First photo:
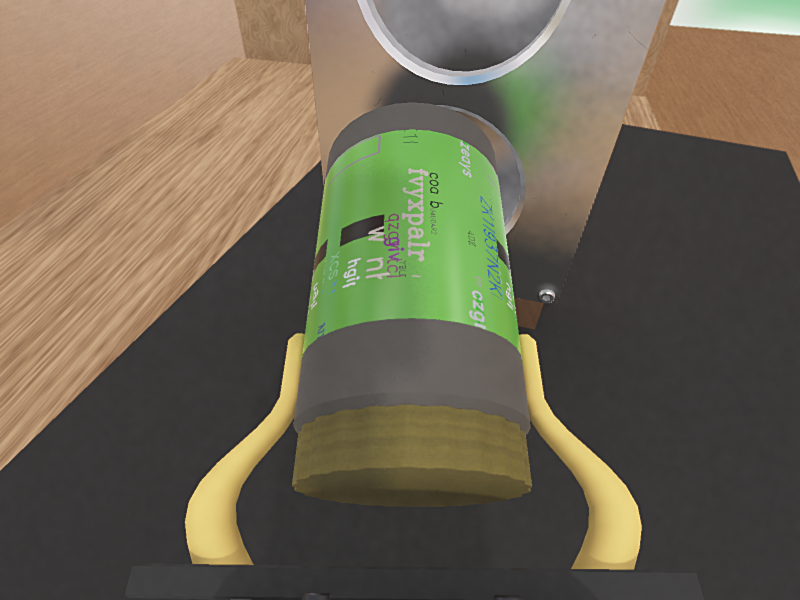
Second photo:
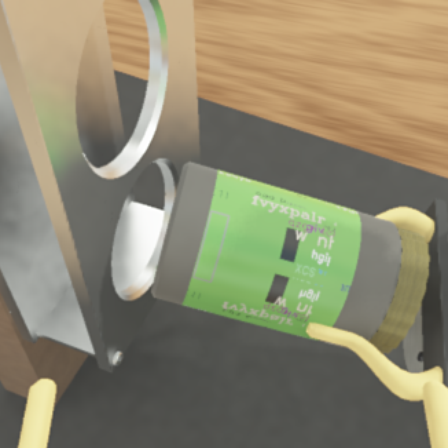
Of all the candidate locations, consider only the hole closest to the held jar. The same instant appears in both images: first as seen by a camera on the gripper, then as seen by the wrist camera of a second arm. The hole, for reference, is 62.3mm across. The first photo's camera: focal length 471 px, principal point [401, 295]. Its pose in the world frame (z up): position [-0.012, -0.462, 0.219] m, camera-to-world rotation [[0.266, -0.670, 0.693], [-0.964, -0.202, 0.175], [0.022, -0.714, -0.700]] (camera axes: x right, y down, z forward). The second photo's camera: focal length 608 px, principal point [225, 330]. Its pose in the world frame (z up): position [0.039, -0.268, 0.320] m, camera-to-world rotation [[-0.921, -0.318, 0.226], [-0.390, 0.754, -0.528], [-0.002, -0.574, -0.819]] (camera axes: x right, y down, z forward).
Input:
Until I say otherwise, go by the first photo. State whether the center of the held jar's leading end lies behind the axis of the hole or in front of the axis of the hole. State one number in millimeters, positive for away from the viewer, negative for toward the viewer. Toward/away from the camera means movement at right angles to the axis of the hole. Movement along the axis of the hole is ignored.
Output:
-11.3
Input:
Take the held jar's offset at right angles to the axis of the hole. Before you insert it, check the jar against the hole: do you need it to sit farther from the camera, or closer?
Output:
Farther
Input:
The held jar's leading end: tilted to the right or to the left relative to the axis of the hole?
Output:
Left
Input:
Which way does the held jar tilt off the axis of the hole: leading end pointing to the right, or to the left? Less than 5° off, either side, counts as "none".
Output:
Left
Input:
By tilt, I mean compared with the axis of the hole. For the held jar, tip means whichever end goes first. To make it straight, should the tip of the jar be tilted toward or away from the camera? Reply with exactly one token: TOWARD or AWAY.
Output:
AWAY
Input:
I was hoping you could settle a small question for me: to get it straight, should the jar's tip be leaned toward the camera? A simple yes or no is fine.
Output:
No
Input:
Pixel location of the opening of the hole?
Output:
[439, 189]
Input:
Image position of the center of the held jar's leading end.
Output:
[411, 170]
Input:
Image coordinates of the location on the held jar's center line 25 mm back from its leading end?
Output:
[411, 225]
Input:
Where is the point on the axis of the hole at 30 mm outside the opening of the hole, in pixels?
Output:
[421, 233]
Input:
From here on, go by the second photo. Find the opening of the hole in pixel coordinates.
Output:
[148, 231]
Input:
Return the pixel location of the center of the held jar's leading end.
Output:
[167, 229]
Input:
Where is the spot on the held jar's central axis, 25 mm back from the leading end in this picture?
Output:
[223, 245]
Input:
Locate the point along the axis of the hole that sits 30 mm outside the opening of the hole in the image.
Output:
[208, 250]
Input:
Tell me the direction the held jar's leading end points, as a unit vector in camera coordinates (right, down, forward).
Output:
[-0.96, -0.25, -0.13]
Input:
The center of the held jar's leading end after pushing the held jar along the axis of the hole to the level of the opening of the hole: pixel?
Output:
[136, 219]
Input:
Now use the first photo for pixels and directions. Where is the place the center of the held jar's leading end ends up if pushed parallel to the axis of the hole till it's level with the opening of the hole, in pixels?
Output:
[421, 151]
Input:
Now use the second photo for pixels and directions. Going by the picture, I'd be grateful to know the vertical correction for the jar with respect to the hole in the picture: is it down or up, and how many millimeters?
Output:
Down, 3.2 mm
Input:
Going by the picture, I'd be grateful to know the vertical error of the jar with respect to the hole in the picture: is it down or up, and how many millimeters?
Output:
Up, 3.2 mm
